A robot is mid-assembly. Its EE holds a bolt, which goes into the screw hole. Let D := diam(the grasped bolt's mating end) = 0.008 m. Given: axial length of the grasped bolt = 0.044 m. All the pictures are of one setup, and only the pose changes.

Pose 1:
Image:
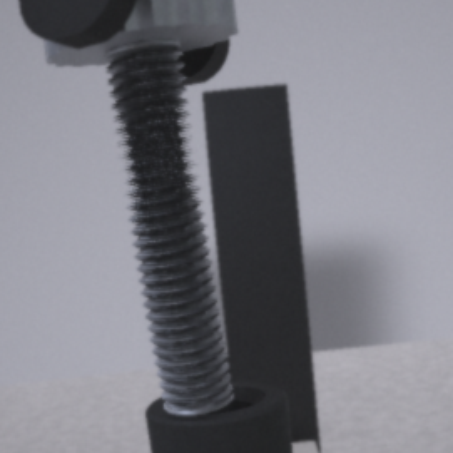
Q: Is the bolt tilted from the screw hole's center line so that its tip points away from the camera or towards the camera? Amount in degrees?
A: 7 degrees away
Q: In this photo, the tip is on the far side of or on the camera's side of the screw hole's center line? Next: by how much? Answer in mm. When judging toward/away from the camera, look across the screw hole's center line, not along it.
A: 3 mm to the camera's side

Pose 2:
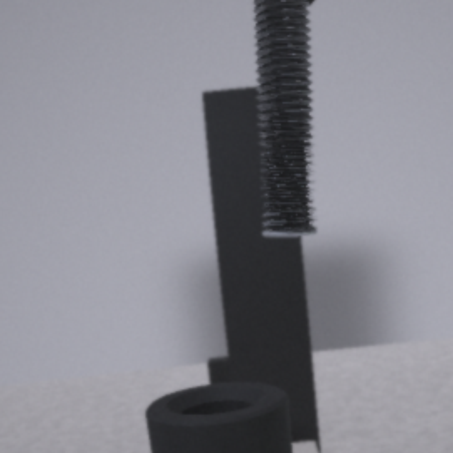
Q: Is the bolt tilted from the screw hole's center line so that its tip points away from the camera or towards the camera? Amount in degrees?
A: 3 degrees away
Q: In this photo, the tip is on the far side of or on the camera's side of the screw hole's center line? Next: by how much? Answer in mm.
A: 21 mm to the far side

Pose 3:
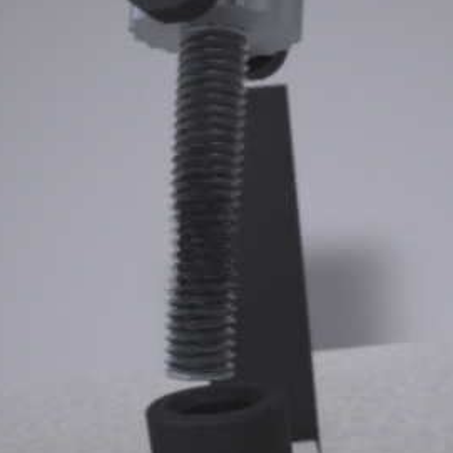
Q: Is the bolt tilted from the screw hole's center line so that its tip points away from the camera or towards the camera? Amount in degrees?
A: 2 degrees towards
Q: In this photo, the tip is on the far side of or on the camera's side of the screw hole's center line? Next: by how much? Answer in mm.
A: 1 mm to the camera's side

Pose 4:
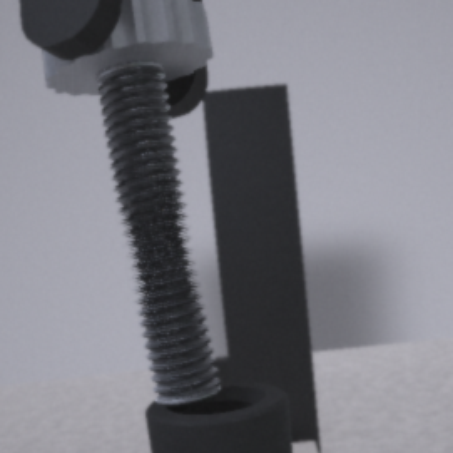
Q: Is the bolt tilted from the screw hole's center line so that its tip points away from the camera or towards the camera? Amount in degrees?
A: 2 degrees towards
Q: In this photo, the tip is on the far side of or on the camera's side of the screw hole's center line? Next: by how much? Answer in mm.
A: 1 mm to the far side
